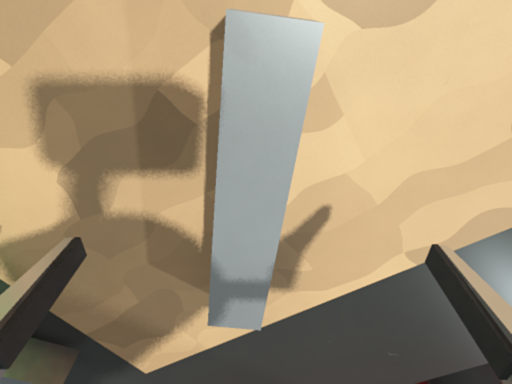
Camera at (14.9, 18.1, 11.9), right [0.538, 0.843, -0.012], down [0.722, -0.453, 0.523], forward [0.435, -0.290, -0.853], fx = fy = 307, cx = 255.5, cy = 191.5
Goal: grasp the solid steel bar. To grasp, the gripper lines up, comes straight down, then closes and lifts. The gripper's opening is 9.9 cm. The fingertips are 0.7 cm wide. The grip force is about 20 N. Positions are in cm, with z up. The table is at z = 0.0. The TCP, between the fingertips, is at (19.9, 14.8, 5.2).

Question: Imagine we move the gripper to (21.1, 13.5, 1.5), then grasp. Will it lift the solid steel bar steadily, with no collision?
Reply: Yes

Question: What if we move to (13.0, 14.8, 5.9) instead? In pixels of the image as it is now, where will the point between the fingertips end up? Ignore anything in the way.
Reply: (36, 18)
